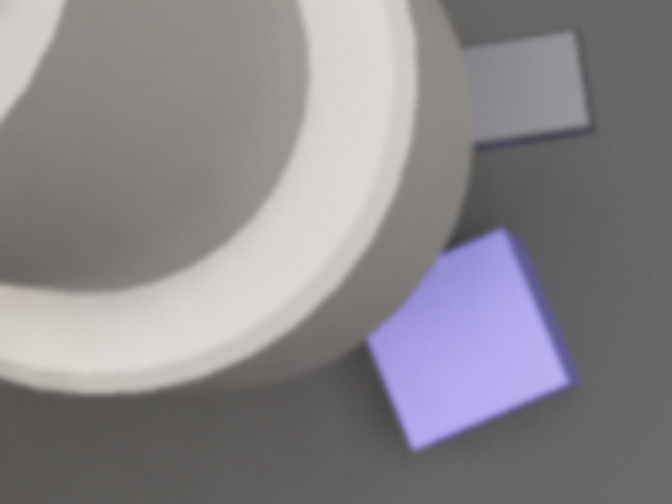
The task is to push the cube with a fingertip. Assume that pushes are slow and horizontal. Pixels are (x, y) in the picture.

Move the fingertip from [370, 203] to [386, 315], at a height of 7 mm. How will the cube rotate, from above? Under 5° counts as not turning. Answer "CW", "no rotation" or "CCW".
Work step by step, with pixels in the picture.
In the picture, it goes mostly down.
The center of mass is at [470, 340]. Projected to the push's height, it's at [476, 341].
The push's line passes left of the center of mass.
Pushing down, left of the center of mass, turns it counterclockwise.
Answer: CCW
